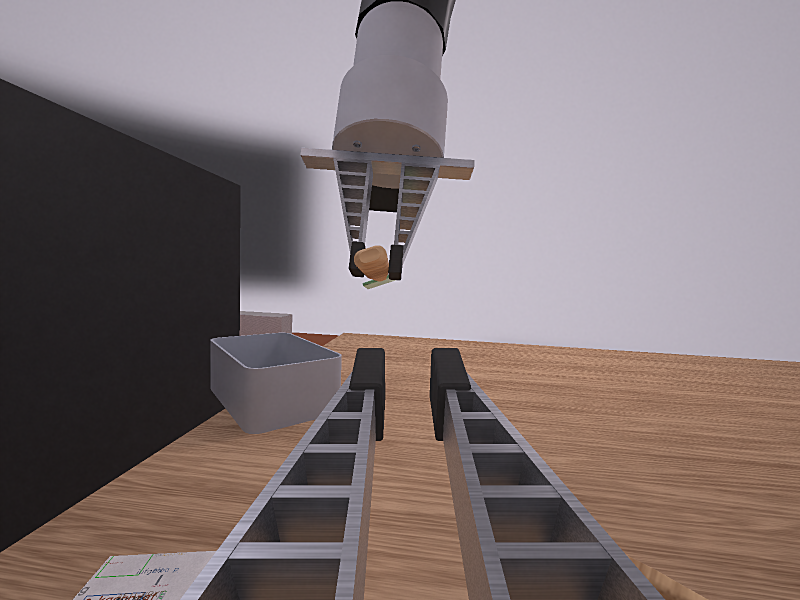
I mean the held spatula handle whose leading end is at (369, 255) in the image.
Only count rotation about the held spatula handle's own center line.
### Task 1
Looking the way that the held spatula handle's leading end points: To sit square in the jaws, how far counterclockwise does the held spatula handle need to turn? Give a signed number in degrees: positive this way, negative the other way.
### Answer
22.9
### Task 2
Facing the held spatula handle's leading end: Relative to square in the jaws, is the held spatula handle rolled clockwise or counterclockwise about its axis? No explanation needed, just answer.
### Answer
counterclockwise
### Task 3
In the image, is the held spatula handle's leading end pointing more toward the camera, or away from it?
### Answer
toward
